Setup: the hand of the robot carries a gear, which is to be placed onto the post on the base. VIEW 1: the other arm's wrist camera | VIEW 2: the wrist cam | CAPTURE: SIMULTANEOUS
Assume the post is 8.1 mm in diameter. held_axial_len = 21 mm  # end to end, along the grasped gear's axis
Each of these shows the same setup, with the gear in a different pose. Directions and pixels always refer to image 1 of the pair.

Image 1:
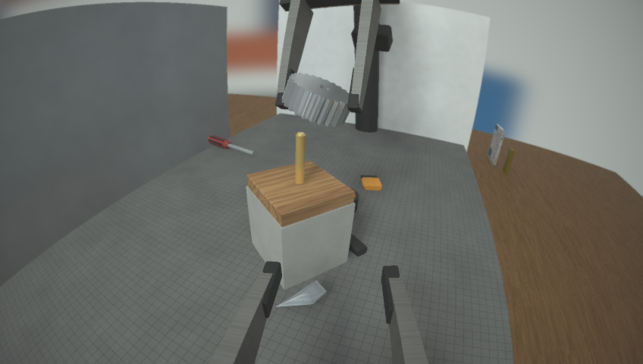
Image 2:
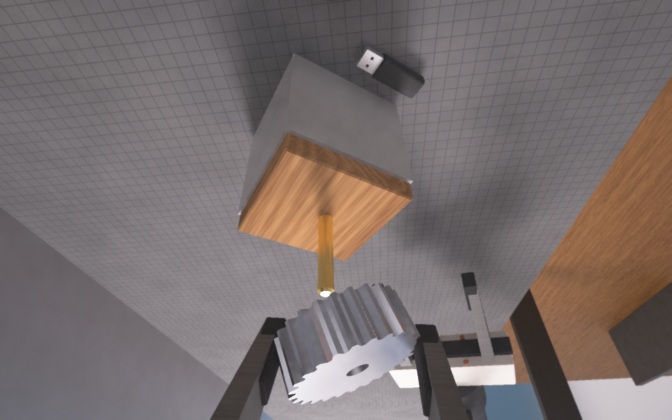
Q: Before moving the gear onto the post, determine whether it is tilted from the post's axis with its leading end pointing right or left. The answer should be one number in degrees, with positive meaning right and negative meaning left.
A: -18
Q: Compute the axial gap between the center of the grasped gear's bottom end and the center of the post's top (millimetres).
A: 18.7 mm

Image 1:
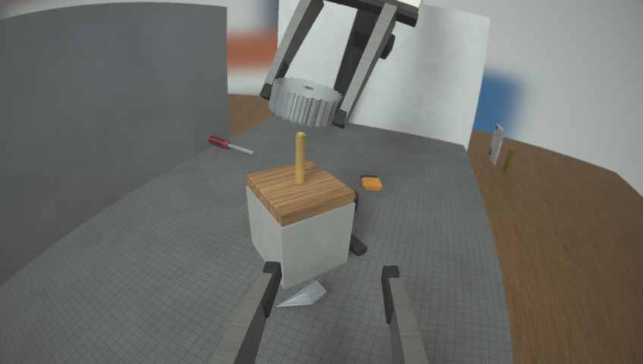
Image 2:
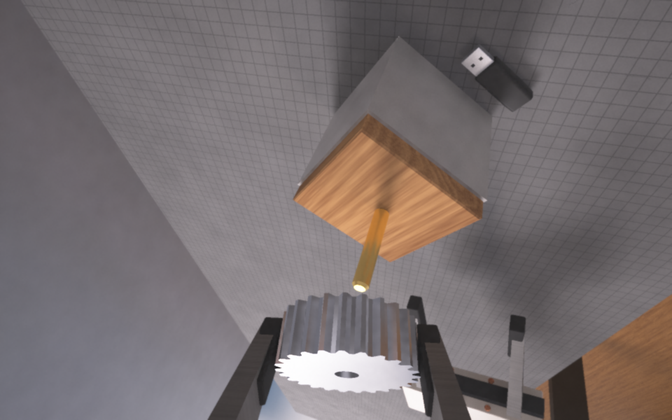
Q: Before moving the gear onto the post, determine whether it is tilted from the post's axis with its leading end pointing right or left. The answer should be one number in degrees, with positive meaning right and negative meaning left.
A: -12
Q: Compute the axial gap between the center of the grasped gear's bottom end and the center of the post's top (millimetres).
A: 17.5 mm
